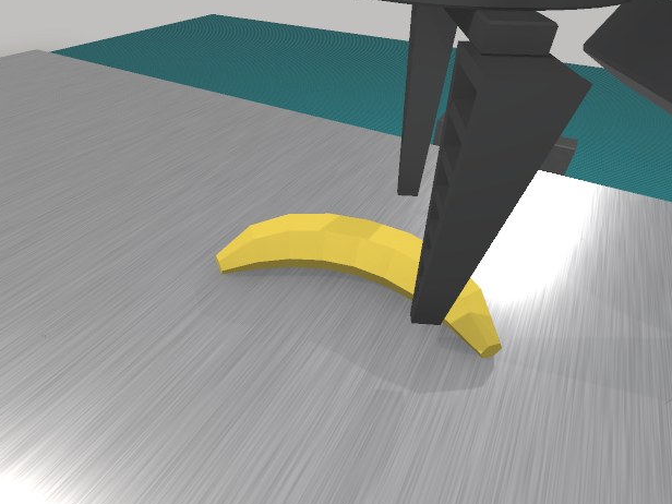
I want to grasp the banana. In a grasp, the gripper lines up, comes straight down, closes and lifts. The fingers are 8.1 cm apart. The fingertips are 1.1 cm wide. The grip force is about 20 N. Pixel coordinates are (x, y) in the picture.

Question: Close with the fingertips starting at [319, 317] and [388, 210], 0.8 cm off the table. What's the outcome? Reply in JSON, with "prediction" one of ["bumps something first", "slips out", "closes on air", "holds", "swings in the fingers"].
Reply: {"prediction": "holds"}
